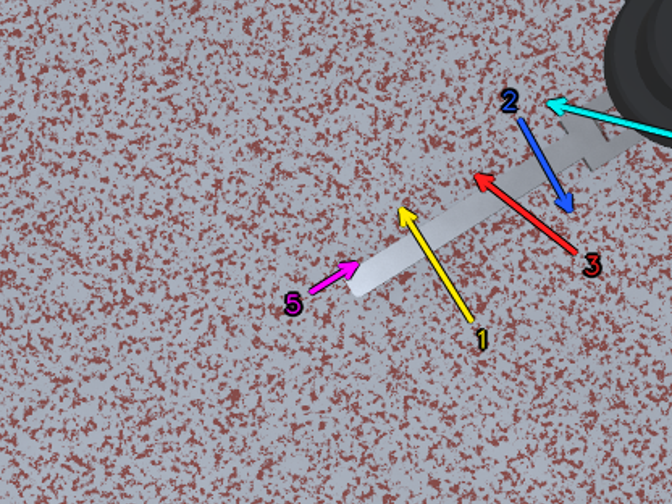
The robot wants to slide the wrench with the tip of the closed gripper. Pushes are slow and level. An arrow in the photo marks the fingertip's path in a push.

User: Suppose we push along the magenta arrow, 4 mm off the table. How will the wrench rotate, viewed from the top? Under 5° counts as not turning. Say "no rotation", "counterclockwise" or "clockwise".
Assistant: no rotation
